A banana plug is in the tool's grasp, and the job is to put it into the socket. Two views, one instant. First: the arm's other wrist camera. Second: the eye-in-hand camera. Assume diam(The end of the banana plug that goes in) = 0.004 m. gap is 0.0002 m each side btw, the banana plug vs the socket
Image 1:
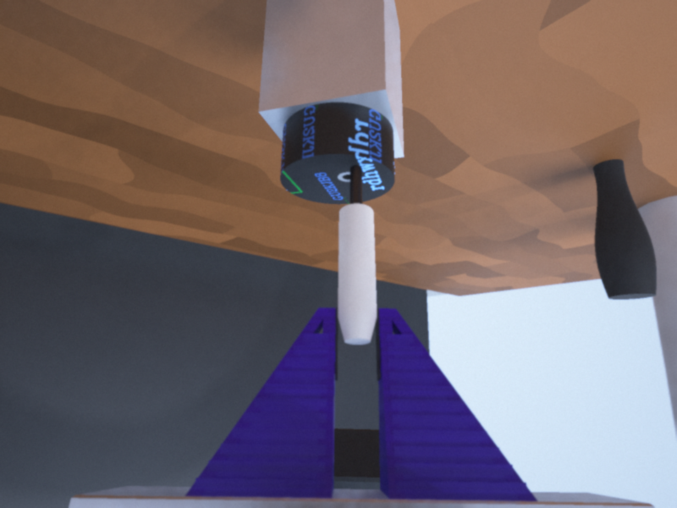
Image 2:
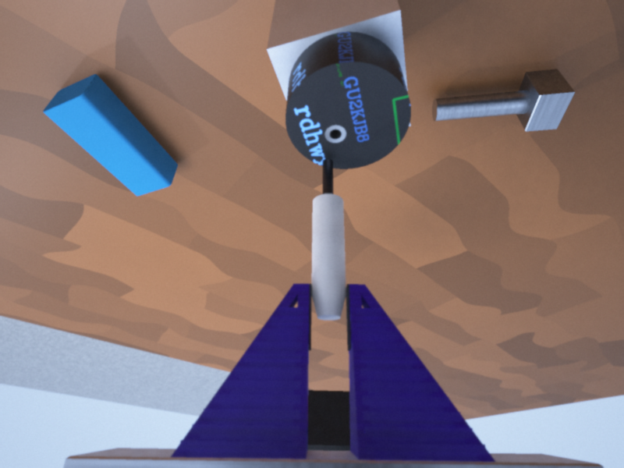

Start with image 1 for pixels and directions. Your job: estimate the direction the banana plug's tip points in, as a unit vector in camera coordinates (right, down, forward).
[0.01, -0.90, 0.44]

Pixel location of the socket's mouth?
(348, 177)

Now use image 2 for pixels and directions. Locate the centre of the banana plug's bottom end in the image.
(327, 160)

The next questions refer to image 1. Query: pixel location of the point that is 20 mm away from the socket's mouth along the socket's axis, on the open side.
(347, 229)

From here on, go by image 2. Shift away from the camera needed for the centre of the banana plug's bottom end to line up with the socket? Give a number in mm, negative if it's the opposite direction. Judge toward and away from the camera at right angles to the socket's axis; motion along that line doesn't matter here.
-10.5

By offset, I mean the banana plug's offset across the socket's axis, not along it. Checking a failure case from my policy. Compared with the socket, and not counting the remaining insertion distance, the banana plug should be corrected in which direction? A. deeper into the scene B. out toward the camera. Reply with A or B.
B

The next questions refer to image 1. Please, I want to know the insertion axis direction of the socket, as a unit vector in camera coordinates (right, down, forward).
[0.01, -0.97, 0.26]

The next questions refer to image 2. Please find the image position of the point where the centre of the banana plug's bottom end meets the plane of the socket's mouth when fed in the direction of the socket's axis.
(327, 157)

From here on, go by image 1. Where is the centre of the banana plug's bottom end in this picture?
(355, 167)

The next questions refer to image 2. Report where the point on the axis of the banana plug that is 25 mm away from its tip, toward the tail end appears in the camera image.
(328, 219)

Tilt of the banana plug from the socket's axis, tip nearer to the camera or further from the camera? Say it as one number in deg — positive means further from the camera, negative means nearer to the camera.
-11

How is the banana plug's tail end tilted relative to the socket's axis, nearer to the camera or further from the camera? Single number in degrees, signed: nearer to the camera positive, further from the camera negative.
-11

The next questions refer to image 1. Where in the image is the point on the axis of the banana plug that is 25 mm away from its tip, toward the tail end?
(356, 232)

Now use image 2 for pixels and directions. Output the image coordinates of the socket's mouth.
(335, 134)

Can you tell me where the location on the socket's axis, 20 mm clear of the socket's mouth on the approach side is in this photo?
(337, 173)

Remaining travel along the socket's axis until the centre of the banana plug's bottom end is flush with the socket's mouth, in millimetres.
1.7 mm

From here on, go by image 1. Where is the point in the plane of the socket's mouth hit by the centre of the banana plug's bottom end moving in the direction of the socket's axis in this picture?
(355, 162)

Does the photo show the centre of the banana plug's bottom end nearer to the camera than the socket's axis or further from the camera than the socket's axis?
Nearer
